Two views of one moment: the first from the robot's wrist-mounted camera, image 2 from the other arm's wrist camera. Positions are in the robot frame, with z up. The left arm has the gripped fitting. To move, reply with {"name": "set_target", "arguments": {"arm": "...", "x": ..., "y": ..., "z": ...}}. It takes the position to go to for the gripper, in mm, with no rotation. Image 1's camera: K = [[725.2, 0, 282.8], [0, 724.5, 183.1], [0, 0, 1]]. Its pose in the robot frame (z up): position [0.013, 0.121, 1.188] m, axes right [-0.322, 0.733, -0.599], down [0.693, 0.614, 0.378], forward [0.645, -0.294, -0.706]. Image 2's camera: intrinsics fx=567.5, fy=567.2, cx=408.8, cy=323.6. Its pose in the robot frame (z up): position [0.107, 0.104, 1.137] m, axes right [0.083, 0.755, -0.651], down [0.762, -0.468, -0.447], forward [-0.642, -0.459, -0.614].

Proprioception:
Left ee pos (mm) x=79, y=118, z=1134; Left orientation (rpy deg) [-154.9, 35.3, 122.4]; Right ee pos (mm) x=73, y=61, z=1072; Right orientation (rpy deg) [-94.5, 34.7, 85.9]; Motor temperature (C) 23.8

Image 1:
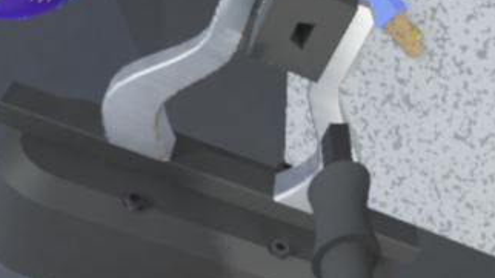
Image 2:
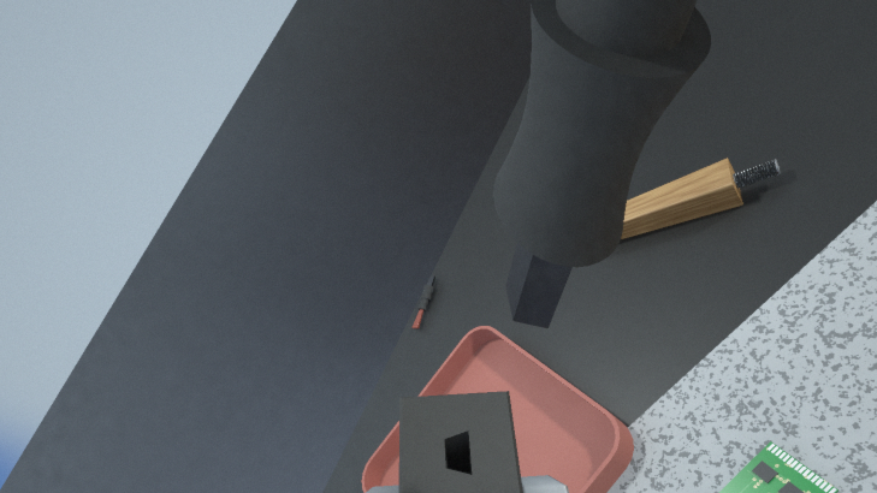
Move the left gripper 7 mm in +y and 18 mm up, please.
{"name": "set_target", "arguments": {"arm": "left", "x": 79, "y": 125, "z": 1152}}
